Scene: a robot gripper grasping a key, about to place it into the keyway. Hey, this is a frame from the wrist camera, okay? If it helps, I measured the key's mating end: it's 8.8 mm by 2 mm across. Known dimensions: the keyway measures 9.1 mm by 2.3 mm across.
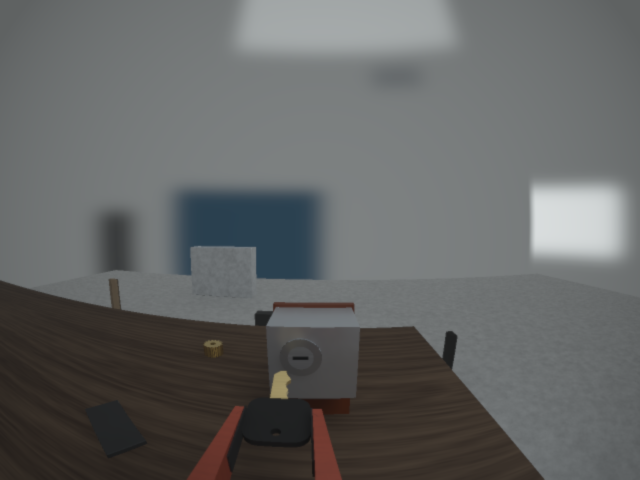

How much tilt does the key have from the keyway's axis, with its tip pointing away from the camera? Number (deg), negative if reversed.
-5.0

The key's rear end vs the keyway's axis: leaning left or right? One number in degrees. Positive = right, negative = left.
+2.8

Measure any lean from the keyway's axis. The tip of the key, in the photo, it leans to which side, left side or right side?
left

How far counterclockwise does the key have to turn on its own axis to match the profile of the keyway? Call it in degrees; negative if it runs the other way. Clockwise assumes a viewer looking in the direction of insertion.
+0.1

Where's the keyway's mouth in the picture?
[300, 358]

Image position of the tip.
[283, 372]

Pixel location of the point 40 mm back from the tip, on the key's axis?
[276, 428]

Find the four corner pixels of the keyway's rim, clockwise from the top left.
[292, 356], [308, 356], [308, 360], [292, 359]

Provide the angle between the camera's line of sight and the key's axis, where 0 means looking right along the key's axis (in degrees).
35.6°

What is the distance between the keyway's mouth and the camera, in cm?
16.2 cm

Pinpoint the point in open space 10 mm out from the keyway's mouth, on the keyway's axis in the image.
[299, 366]

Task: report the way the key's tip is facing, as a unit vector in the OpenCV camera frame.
[-0.04, -0.13, 0.99]

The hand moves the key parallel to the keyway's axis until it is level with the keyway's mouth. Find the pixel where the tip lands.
[287, 356]
